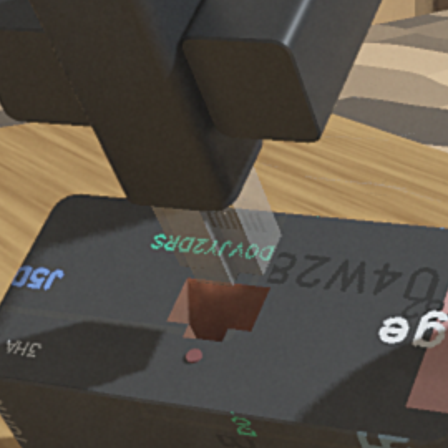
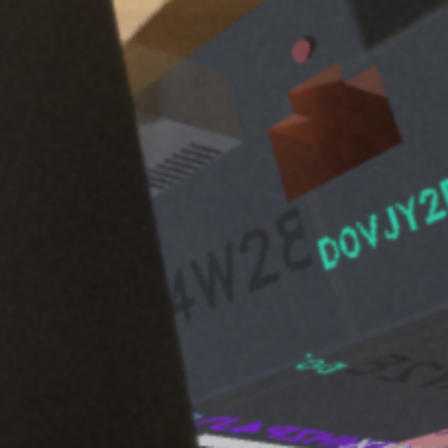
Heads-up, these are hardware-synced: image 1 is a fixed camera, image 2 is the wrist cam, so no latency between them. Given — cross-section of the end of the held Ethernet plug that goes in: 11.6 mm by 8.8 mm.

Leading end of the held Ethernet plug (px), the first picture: (231, 251)
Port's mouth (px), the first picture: (218, 304)
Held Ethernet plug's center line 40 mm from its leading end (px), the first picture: (126, 14)
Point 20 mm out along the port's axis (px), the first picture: (171, 203)
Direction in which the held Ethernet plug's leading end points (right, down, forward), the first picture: [0.27, 0.64, 0.71]
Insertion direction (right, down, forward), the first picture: [0.27, 0.64, 0.71]
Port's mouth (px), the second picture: (330, 135)
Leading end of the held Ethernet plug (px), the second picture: (189, 137)
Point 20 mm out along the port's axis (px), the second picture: (148, 81)
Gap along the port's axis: 11.2 mm
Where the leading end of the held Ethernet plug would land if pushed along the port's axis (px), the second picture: (284, 164)
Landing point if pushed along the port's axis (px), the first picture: (255, 307)
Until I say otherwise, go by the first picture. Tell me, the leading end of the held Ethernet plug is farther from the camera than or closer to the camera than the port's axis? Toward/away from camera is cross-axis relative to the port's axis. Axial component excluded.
Closer
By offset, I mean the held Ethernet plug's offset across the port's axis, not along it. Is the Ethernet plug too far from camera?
No
